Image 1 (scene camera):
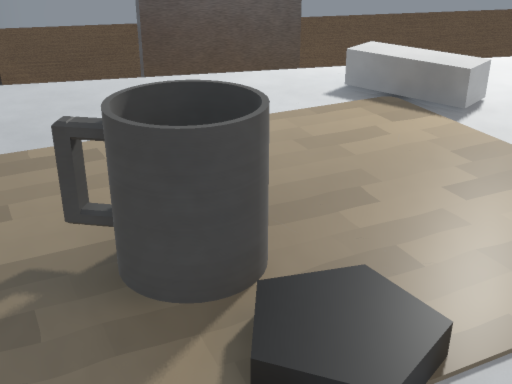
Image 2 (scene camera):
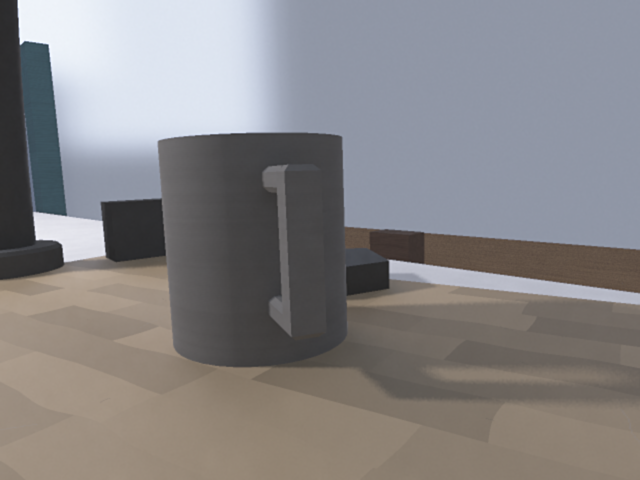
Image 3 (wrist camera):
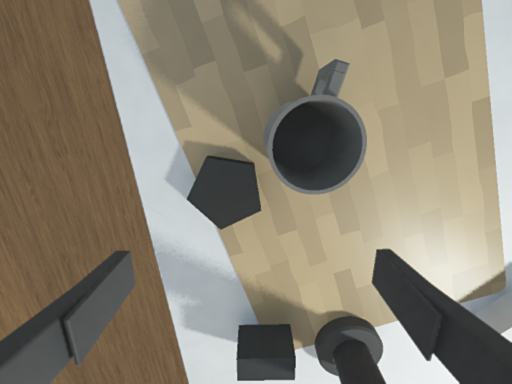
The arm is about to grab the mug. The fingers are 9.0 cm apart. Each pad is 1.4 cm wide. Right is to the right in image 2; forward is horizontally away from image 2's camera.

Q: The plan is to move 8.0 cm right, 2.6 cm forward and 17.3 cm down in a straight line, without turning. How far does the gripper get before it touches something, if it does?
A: All the way
